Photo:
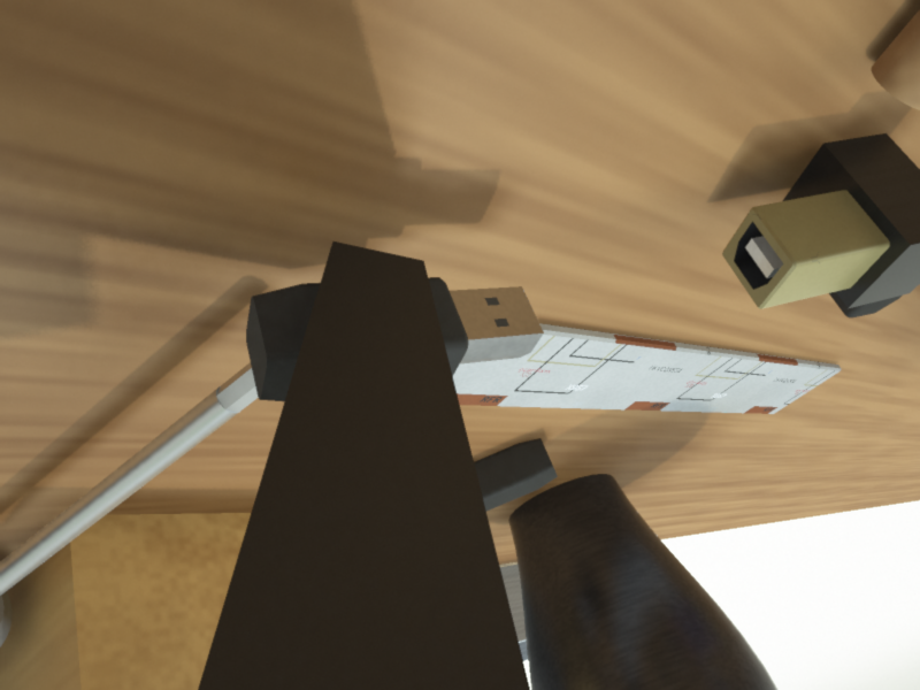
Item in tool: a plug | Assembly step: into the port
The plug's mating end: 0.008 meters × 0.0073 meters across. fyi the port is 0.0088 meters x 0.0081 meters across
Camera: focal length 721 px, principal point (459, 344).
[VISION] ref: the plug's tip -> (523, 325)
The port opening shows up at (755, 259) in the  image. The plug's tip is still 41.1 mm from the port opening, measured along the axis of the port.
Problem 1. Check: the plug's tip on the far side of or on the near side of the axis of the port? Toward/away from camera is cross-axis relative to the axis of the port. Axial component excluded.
near side
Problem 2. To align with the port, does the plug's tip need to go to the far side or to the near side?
far side
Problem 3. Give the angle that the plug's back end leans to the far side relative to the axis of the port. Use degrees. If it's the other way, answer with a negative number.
-9
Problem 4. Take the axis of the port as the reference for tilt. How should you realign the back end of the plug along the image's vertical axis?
Tilt it down
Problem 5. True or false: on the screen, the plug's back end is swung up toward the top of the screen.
True
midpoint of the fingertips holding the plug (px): (361, 302)
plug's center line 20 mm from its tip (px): (387, 337)
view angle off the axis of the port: 50°
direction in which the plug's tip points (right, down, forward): [0.89, -0.08, 0.44]
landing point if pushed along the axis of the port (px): (766, 272)
